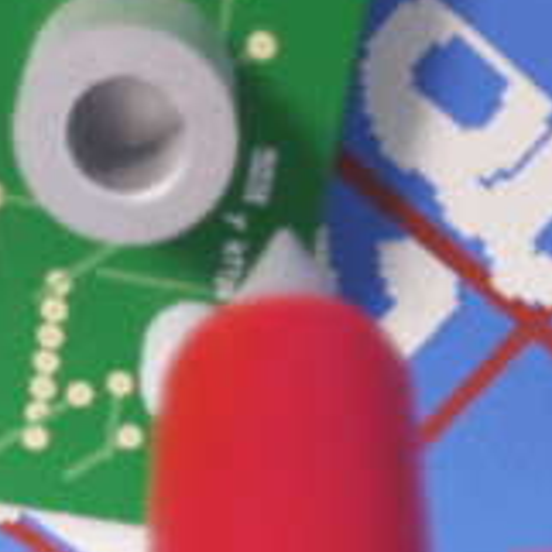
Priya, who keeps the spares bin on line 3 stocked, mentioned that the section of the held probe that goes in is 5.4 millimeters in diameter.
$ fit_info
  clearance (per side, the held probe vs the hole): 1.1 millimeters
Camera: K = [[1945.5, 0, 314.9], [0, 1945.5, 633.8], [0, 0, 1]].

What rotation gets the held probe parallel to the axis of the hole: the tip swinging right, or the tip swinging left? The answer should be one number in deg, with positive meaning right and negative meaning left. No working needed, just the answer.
-1

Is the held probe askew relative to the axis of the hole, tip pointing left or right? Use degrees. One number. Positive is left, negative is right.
-1

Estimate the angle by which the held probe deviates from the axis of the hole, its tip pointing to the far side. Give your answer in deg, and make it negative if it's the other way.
-9

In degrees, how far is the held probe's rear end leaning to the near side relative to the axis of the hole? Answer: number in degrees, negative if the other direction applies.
-9

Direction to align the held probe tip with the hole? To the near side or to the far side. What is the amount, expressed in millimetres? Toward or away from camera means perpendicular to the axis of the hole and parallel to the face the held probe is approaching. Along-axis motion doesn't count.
0.8 mm to the far side

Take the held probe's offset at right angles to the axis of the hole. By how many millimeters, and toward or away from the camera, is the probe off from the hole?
0.8 mm toward the camera.

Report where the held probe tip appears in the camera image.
[285, 235]

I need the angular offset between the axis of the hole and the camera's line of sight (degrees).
17

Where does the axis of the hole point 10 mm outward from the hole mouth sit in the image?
[119, 190]

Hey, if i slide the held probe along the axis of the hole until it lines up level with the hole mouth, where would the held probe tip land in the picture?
[274, 128]
